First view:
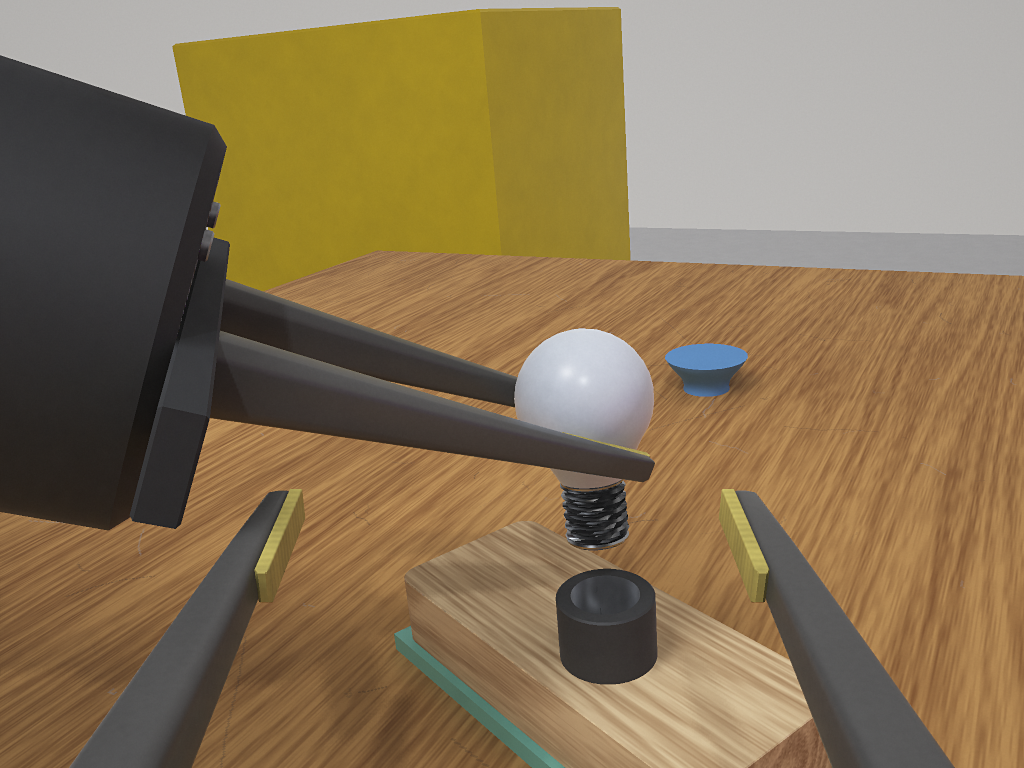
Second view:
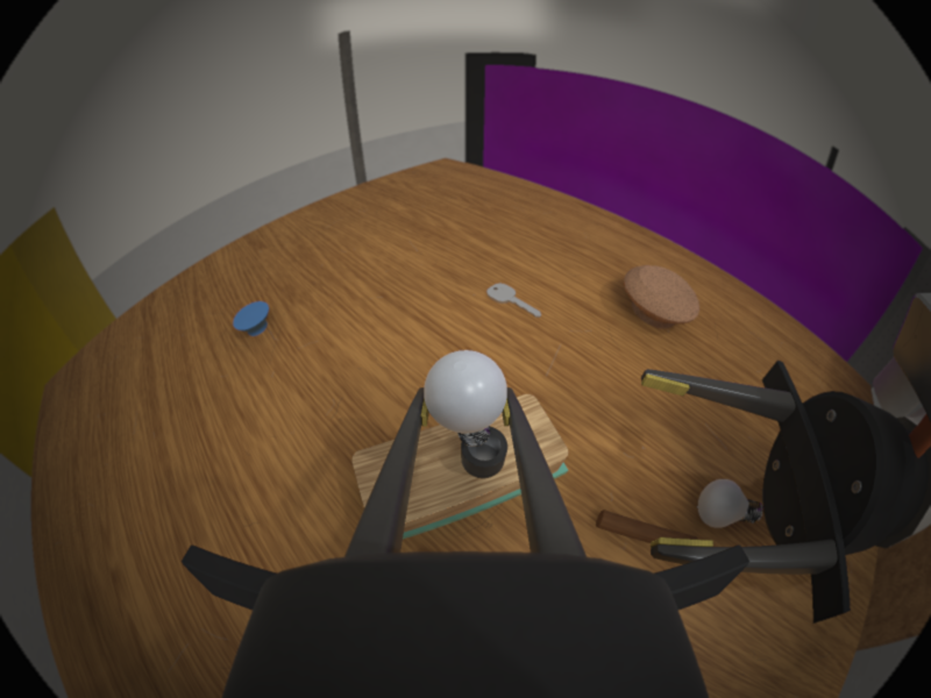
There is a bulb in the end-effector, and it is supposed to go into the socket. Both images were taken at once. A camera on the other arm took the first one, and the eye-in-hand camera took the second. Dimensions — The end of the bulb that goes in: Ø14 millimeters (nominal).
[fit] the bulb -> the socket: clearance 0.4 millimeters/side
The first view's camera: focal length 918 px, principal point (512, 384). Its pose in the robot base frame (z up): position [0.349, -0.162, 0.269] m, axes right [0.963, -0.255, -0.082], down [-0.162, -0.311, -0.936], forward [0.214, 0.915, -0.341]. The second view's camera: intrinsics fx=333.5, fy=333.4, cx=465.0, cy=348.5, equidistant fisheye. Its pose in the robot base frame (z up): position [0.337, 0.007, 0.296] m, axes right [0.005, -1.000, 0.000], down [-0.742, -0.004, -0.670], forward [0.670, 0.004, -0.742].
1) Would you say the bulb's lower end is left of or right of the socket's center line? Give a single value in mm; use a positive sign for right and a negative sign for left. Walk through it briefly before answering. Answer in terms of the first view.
Lower end at (598, 538), socket at (605, 594)
Gap along the axis ≈ 11.0 mm
Pushed straight in, it lands at (600, 582)
Its miss has a component of 3.9 px left
Scale that way ≈ 4.64 px/mm
Offset = 3.9 / 4.64 = 0.8 mm
Answer: -0.8
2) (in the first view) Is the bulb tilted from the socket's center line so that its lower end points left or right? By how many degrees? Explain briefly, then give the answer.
Lower end at (598, 538)
30 mm back along its center line: (584, 403)
If it were straight, that would be at (590, 408)
The difference has a component of 6.1 px left
At about 4.88 px/mm, that's 6.1 / 4.88 = 1.2 mm
Its upper end leans asin(1.2 / 30) = 2° that way, so its lower end points right
Answer: right, 2 degrees
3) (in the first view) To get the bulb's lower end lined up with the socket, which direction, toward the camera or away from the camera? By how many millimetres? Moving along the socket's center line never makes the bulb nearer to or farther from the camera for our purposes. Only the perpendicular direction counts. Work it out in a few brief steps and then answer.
The first view: lower end at (598, 538), socket at (605, 594)
The second view: lower end at (474, 432), socket at (484, 445)
Let g be the gap along the axis, d the offset away from the first view's camera, and s the offset to the right in the first view
s ≈ -0.8 mm
In the first view it looks 11.8 mm out along the axis: 0.84 g + 0.55 d = 11.8
In the second view it looks -4.8 mm across the axis (right is positive): -0.98 d + 0.2 s = -4.8
Solving: g = 10.9 mm, d = 4.7 mm
Answer: toward, 4.7 mm
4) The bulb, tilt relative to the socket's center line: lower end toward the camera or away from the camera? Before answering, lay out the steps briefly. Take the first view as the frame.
Lower end at (598, 538)
30 mm back along its center line: (584, 403)
If it were straight, that would be at (590, 408)
The difference has a component of 6.2 px away from the camera
At about 1.8 px/mm, that's 6.2 / 1.8 = 3.4 mm
Its upper end leans asin(3.4 / 30) = 7° that way, so its lower end points toward the camera
Answer: toward
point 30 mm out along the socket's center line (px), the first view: (598, 467)
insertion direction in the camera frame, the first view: [0.08, 0.94, 0.34]
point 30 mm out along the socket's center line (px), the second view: (488, 411)
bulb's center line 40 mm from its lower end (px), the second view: (462, 376)
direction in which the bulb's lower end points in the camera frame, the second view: [0.12, 0.66, 0.74]
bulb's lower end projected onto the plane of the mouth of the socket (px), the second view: (473, 444)
